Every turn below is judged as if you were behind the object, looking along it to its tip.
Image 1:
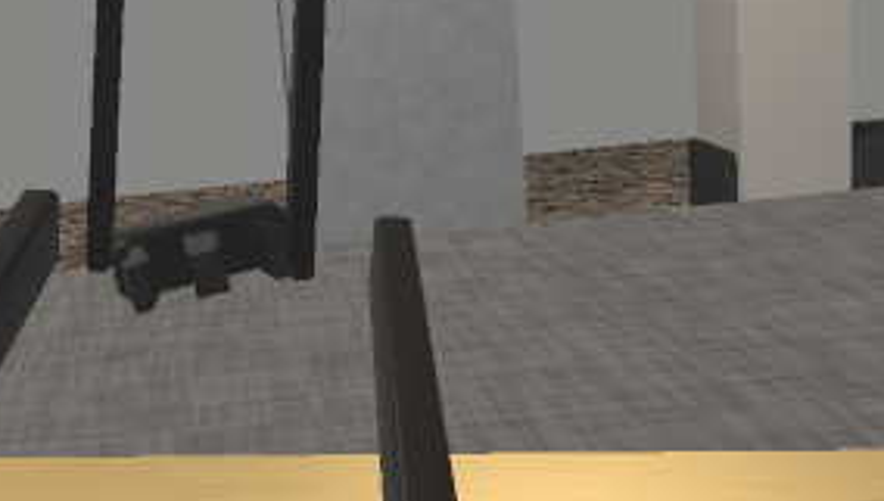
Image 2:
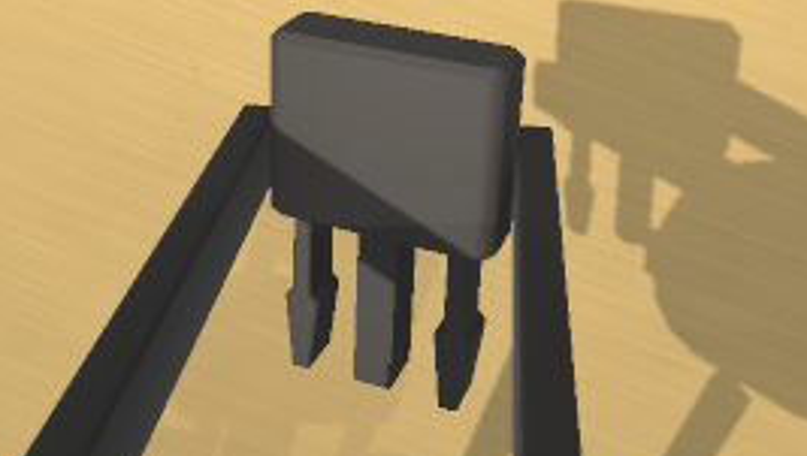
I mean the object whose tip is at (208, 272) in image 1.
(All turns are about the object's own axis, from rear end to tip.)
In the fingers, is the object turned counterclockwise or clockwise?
Clockwise
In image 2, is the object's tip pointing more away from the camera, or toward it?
Away
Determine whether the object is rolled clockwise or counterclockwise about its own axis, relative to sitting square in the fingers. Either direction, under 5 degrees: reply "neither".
Clockwise
